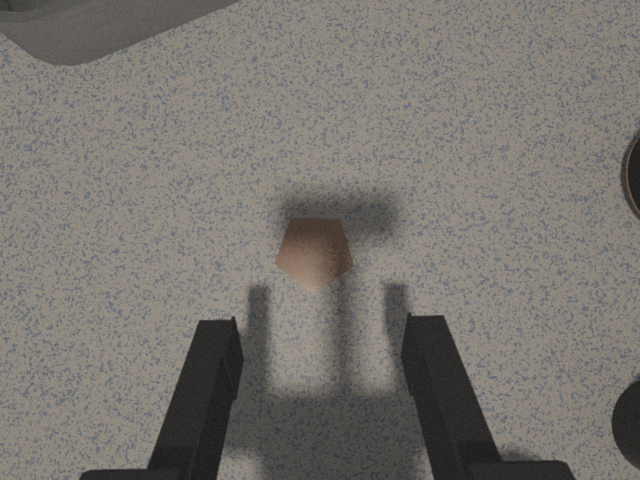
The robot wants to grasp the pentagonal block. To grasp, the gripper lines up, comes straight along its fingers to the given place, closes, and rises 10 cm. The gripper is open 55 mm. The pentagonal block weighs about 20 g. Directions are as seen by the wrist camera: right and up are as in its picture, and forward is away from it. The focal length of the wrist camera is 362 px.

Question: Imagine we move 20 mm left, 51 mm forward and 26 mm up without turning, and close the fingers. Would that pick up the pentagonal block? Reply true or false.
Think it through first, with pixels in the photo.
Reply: Open fingertips: (221, 254) and (337, 252)
Their height above the table: 10 mm
Way in: a finger hits the pentagonal block at (340, 275).
Answer: false

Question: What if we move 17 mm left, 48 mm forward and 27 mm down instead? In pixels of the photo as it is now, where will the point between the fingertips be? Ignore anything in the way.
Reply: (284, 366)

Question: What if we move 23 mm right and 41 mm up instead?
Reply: (391, 216)
